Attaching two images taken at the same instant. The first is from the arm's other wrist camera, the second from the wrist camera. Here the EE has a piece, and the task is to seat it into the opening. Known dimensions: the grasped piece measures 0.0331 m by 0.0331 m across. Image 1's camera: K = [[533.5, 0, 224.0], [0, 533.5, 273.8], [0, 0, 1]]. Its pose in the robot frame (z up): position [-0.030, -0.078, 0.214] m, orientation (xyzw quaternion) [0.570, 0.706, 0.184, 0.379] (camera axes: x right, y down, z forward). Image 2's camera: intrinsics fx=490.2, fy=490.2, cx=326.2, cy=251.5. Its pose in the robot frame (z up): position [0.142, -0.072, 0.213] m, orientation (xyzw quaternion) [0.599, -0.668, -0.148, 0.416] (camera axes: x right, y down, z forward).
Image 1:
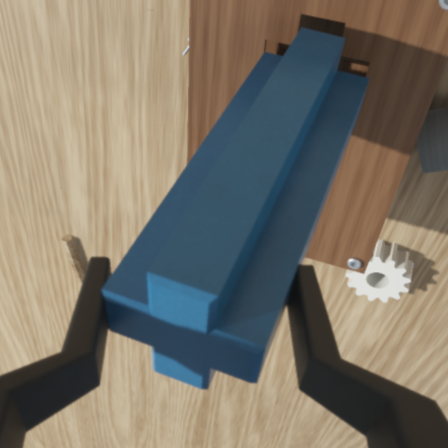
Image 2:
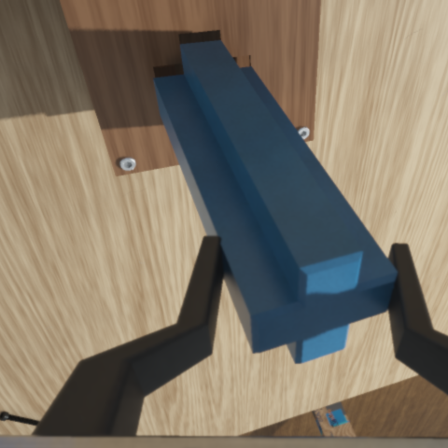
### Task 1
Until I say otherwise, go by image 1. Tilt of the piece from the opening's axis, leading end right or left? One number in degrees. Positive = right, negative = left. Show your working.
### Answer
Leading end at x=312, y=82
50 mm back along its center line: x=264, y=176
If it were straight, that would be at x=269, y=173
The difference has a component of 3.7 px left
At about 3.92 px/mm, that's 3.7 / 3.92 = 0.9 mm
Its tail end leans asin(0.9 / 50) = 1° that way, so its leading end points right
=> 1
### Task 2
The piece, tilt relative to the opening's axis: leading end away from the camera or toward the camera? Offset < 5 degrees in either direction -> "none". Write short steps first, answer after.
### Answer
If it were straight, the piece would be seen about 28° from end-on
It's seen about 30° from end-on
Its tail end leans 30 - 28 = 2° away from the camera, so its leading end points toward the camera
=> none
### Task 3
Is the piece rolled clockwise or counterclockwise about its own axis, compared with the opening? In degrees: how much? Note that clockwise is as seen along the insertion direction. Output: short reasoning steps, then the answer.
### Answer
Across its leading end, its midline runs from x=266, y=70 to x=360, y=95
Matched to the opening, that would run from x=266, y=71 to x=360, y=94
So it's rolled about 1° clockwise
=> Clockwise, 1 degree
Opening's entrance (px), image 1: x=312, y=71
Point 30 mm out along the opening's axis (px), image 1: x=289, y=118
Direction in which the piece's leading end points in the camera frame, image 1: [0.35, -0.70, 0.62]
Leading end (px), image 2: x=205, y=88
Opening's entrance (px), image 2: x=205, y=79
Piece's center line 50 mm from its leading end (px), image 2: x=249, y=171
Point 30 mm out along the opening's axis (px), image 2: x=227, y=124
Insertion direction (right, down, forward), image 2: [-0.38, -0.70, 0.61]
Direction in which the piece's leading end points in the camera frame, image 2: [-0.40, -0.67, 0.62]
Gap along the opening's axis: 6.8 mm
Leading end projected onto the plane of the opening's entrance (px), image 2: x=200, y=79
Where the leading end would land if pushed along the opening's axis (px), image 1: x=317, y=73
